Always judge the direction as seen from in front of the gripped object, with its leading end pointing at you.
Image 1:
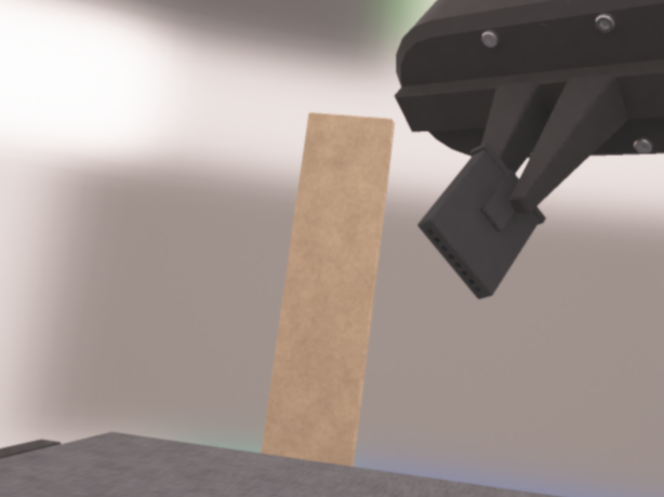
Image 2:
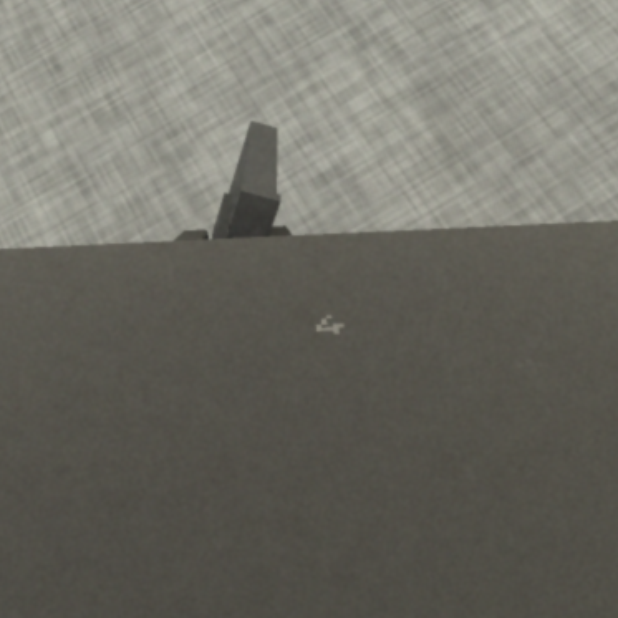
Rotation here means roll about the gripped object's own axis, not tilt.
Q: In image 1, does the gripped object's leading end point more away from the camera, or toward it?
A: Toward
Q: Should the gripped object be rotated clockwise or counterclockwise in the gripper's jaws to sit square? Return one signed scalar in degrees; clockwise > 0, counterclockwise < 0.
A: 20.6
